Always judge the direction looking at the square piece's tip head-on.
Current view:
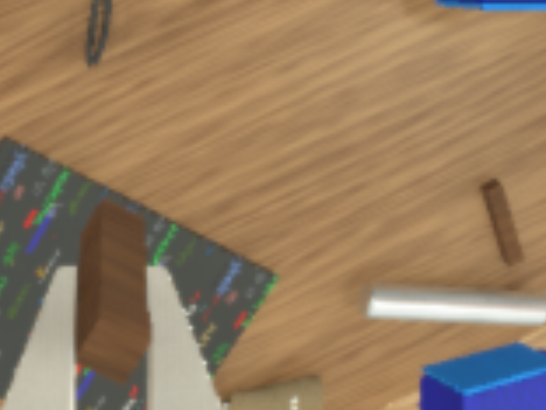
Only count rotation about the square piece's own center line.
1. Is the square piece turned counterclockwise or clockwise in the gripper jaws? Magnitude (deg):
Counterclockwise, 28°
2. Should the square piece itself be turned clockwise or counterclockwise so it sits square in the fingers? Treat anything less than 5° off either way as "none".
Clockwise
